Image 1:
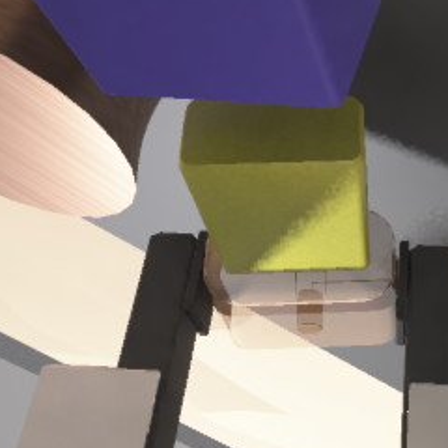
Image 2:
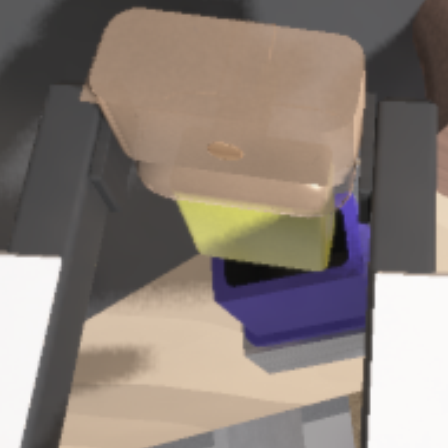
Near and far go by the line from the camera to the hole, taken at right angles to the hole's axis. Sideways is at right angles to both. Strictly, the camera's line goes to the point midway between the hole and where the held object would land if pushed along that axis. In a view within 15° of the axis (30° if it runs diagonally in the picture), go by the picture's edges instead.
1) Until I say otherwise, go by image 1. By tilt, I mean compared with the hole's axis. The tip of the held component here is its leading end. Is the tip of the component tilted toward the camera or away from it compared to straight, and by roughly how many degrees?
Toward the camera, 7°
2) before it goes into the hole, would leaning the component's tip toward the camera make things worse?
yes
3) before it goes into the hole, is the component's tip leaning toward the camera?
yes
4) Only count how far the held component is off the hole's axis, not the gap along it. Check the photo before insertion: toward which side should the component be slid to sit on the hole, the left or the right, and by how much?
The right, 1 mm
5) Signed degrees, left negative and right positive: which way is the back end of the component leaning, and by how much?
-9°
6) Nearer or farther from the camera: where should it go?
farther
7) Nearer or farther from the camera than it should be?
nearer
